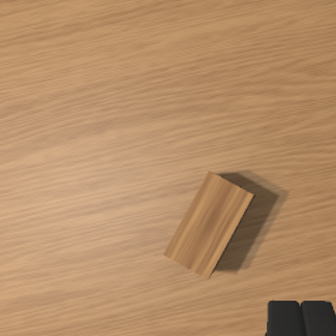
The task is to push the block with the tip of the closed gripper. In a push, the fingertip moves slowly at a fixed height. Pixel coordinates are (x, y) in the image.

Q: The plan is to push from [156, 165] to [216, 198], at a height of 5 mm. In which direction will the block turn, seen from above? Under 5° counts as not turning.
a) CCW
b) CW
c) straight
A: b

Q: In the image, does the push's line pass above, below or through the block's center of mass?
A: Above it

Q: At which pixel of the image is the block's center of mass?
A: [211, 223]
